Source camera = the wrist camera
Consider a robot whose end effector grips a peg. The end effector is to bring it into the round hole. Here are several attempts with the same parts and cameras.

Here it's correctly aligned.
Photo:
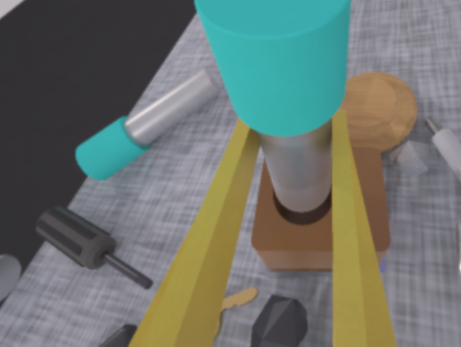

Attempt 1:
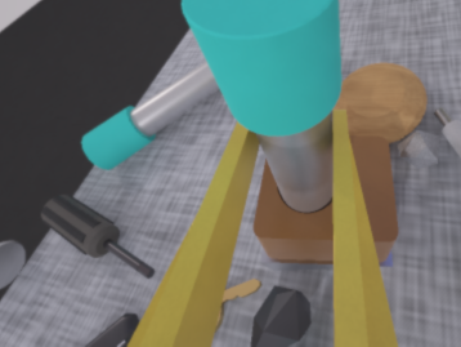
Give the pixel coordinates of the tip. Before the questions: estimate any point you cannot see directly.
[308, 181]
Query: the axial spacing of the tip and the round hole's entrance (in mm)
0.8 mm
